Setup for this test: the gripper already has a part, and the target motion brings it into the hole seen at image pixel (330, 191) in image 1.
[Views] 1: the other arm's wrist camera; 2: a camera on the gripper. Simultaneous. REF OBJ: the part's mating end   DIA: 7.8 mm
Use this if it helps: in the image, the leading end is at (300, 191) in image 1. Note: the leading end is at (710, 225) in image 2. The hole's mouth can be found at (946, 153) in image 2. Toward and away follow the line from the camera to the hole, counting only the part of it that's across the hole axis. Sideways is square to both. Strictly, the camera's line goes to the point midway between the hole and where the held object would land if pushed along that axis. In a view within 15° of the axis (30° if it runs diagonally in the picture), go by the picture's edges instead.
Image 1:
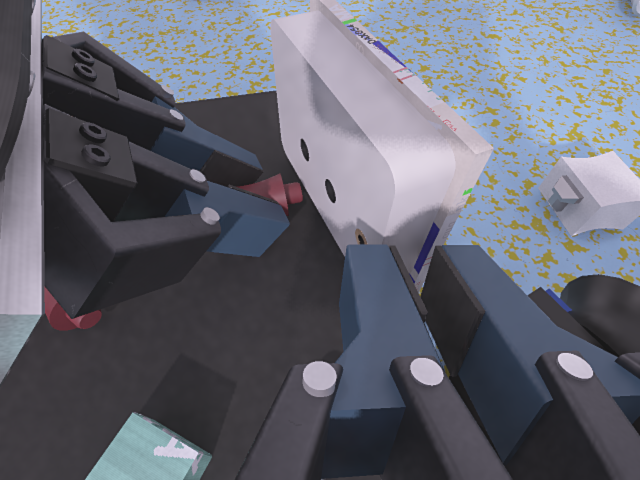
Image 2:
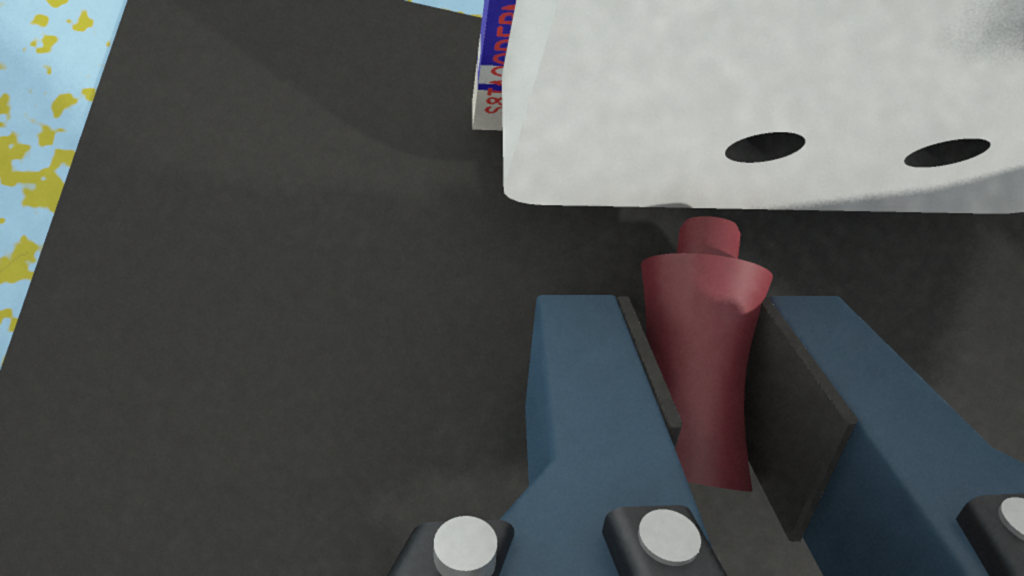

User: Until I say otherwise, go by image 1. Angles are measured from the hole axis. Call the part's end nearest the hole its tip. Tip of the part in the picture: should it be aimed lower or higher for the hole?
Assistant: higher
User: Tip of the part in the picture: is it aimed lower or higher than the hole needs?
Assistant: lower
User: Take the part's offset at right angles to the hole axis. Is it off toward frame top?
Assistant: Yes
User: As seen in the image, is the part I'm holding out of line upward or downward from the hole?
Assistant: upward
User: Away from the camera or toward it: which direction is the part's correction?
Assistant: Toward the camera.
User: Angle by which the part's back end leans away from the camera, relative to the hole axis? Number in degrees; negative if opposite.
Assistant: +8
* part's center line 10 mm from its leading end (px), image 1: (275, 196)
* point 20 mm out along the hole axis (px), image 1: (270, 210)
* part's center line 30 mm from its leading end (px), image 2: (684, 453)
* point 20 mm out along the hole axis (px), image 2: (974, 333)
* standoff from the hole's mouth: 2.8 mm
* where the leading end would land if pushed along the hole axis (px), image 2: (708, 204)
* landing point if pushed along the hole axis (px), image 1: (307, 189)
